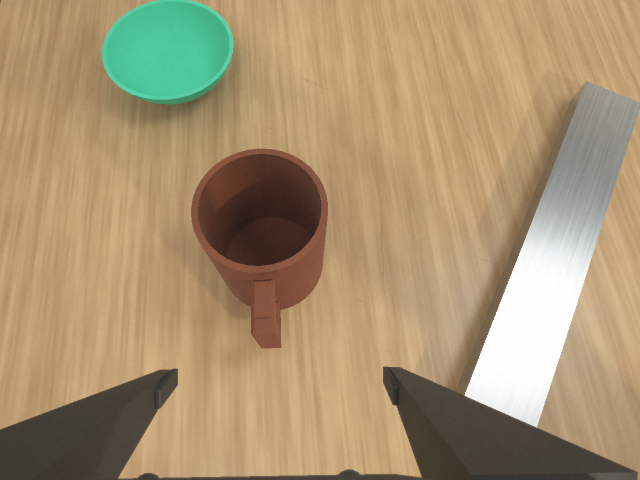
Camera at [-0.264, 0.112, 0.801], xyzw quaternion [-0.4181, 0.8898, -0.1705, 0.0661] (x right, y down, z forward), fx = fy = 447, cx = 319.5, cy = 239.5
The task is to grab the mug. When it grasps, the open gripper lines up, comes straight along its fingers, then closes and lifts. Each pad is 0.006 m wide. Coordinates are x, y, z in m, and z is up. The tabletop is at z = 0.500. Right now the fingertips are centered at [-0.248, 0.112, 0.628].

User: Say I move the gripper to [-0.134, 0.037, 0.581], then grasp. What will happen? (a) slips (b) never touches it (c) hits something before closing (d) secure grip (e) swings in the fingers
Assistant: b

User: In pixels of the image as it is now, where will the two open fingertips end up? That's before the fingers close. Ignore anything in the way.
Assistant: [199, 136] and [331, 136]

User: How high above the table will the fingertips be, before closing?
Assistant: 0.081 m

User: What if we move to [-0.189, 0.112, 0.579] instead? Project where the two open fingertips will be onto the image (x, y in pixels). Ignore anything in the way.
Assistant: [139, 291] and [290, 290]

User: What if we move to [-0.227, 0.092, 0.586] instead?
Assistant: [212, 322] and [370, 321]

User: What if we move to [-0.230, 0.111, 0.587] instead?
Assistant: [181, 352] and [344, 351]

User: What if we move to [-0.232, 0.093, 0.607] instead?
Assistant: [208, 322] and [383, 321]

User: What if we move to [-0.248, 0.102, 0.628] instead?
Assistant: [199, 359] and [400, 357]

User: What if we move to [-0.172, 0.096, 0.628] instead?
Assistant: [110, 208] and [290, 208]

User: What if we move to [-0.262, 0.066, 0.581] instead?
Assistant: [300, 345] and [456, 344]
